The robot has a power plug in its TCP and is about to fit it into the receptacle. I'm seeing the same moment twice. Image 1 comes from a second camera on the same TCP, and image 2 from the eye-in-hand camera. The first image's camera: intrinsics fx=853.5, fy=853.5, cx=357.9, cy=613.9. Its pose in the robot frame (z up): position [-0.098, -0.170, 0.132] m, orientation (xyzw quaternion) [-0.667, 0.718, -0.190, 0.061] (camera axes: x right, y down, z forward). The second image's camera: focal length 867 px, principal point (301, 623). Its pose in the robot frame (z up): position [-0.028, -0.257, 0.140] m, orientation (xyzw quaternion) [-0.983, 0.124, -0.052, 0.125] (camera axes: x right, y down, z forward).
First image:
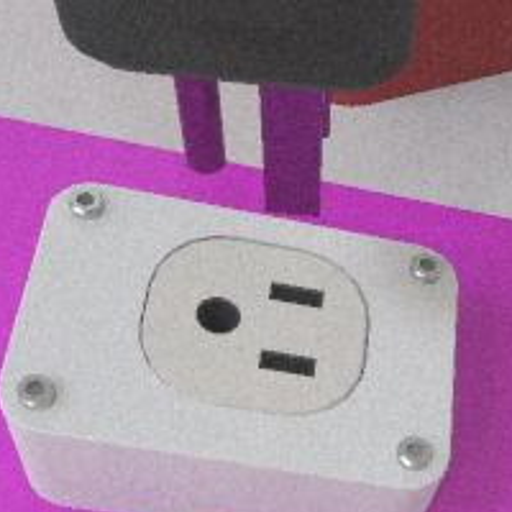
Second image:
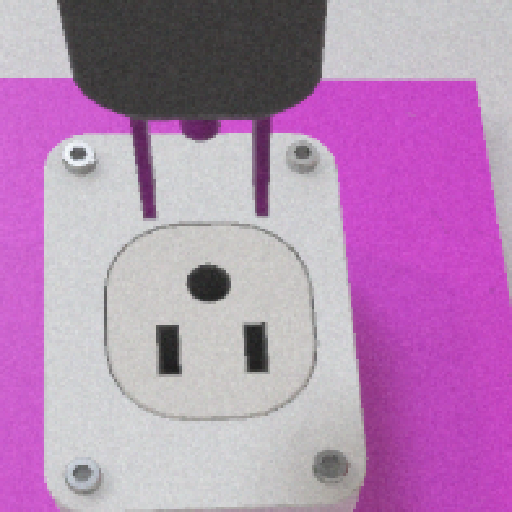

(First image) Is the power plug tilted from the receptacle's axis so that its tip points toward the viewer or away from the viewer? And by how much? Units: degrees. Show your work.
If it were straight, the power plug would be seen about 48° from end-on
It's seen about 49° from end-on
Its rear end leans 49 - 48 = 1° away from the viewer, so its tip points toward the viewer
Answer: Toward, 1°

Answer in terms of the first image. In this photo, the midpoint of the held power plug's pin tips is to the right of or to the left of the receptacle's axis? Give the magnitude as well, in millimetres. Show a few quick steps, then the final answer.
Tip at (255, 168), receptacle at (258, 322)
Gap along the axis ≈ 27.1 mm
Pushed straight in, it lands at (245, 320)
Its miss has a component of 12.5 px to the left
Scale that way ≈ 6.82 px/mm
Offset = 12.5 / 6.82 = 1.8 mm
Answer: Left, 1.8 mm

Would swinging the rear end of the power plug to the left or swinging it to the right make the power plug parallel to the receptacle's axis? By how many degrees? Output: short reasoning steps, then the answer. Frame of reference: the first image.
Tip at (255, 168)
10 mm back along its center line: (250, 89)
If it were straight, that would be at (260, 90)
The difference has a component of 10.3 px to the left
At about 9.4 px/mm, that's 10.3 / 9.4 = 1.1 mm
Its rear end leans asin(1.1 / 10) = 6° that way, so its tip points to the right
Answer: Right, 6°
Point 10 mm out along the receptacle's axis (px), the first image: (262, 273)
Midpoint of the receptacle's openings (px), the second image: (210, 318)
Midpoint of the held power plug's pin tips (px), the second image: (202, 166)
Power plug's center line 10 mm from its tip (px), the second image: (198, 87)
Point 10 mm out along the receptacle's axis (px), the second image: (208, 274)
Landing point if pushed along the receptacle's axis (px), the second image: (209, 307)
